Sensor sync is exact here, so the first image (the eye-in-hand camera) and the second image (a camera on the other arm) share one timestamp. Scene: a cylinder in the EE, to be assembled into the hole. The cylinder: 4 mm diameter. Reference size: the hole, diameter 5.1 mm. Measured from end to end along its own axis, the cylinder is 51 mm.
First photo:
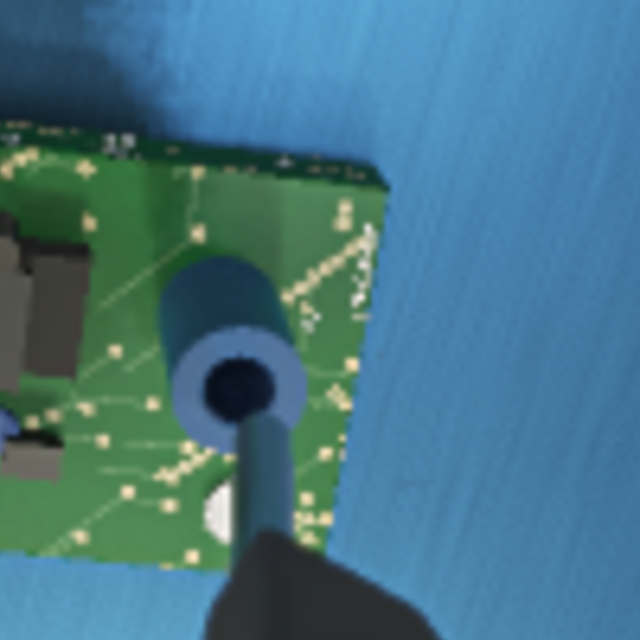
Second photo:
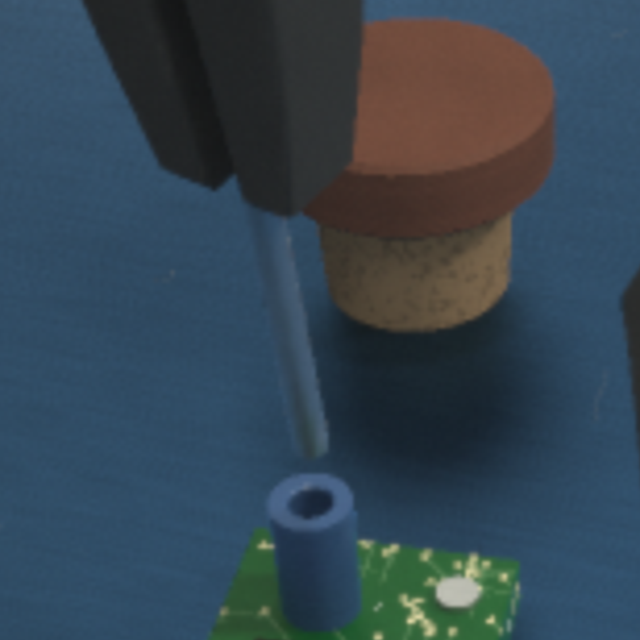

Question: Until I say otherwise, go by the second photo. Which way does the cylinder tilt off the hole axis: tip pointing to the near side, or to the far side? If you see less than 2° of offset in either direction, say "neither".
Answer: Far side

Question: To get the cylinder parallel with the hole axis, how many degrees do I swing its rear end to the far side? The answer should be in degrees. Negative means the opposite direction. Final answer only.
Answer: 5

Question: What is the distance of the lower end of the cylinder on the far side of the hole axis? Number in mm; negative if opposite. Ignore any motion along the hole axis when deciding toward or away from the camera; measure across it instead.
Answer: 1

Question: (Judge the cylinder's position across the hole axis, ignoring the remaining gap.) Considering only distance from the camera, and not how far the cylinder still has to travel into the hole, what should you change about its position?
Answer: Move it closer to the camera

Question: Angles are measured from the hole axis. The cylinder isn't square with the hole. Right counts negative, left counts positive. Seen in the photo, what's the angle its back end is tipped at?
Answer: 4°

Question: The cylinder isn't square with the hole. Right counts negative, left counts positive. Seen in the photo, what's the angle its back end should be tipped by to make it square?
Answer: -4°
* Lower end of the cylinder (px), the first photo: [262, 440]
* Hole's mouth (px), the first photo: [239, 392]
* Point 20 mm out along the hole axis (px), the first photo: [269, 505]
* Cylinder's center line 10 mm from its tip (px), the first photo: [262, 493]
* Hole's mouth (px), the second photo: [310, 501]
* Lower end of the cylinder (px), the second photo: [311, 445]
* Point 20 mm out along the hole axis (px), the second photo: [293, 361]
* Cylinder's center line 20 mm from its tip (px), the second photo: [283, 311]
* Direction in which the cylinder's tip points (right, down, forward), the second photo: [0.09, 0.63, 0.77]
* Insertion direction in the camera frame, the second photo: [0.04, 0.71, 0.70]
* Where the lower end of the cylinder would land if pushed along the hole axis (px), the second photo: [316, 496]
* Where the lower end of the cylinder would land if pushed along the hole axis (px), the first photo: [251, 400]
